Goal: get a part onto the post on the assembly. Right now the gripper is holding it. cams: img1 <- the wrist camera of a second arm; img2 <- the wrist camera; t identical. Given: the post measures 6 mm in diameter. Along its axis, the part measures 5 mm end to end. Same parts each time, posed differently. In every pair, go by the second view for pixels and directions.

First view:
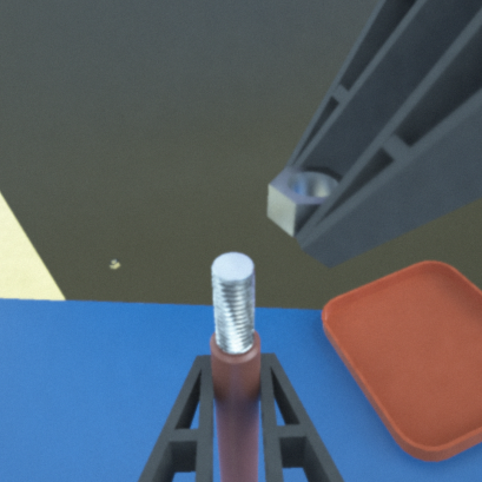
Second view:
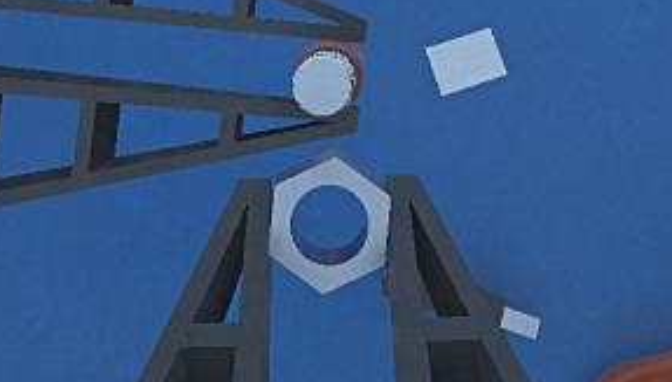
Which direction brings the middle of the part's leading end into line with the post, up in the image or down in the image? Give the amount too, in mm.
Up, 10.4 mm

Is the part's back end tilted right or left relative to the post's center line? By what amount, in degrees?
Right, 2°

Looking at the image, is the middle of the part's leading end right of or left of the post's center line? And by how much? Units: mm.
Right, 0.9 mm
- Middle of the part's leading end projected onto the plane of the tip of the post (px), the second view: (331, 197)

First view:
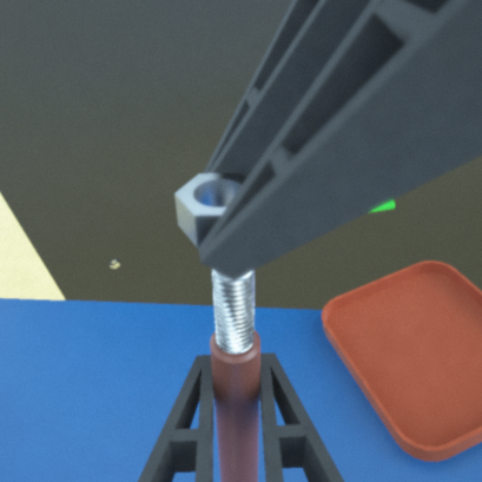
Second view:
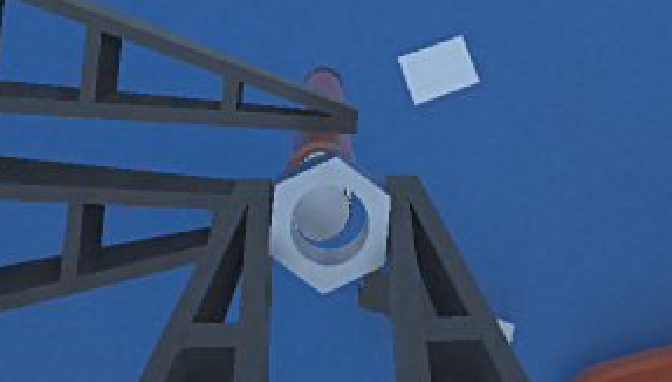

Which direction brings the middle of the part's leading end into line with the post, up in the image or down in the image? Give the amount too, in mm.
Down, 1.4 mm

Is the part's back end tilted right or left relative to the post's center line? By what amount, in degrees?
0°

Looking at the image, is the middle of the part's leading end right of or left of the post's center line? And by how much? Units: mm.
Right, 0.8 mm
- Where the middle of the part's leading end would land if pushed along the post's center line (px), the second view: (328, 195)

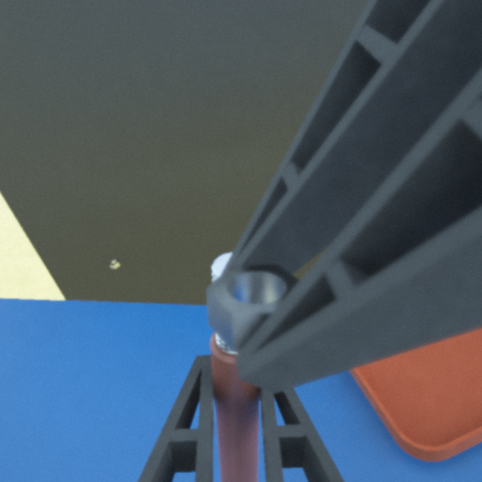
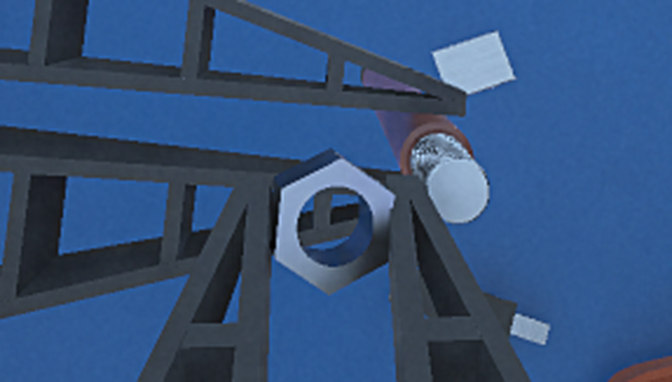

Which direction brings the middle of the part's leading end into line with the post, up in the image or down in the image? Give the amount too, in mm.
Up, 1.4 mm

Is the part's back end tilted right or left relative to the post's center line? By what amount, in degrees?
Right, 11°

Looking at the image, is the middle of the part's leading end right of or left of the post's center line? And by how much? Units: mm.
Left, 12.1 mm
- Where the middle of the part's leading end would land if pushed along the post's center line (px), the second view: (323, 207)

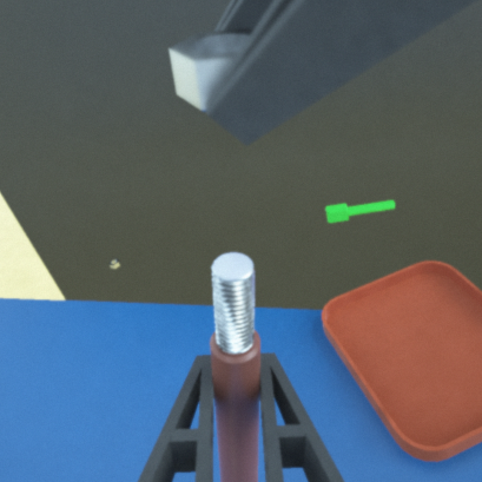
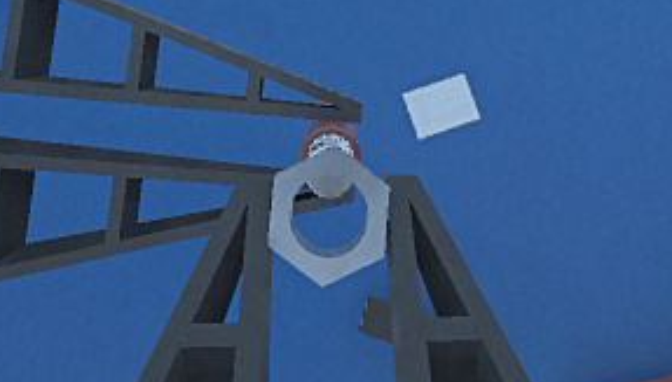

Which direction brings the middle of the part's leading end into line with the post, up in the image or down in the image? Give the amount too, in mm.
Up, 0.1 mm

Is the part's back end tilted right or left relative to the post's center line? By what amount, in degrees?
Left, 1°

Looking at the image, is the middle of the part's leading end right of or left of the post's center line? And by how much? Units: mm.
0.0 mm
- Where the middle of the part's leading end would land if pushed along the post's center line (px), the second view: (330, 173)
